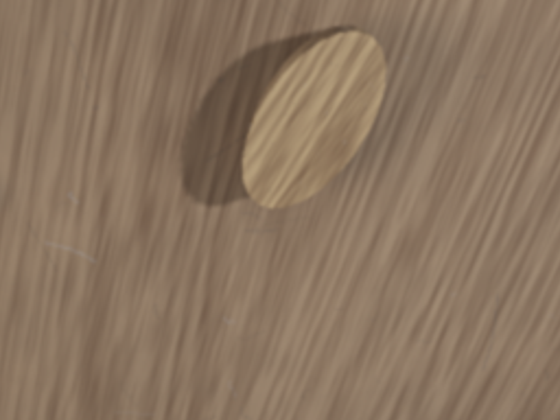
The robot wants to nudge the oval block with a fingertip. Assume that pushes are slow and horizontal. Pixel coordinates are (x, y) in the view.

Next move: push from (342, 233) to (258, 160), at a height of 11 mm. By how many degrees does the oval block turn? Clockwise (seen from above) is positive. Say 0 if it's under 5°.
39
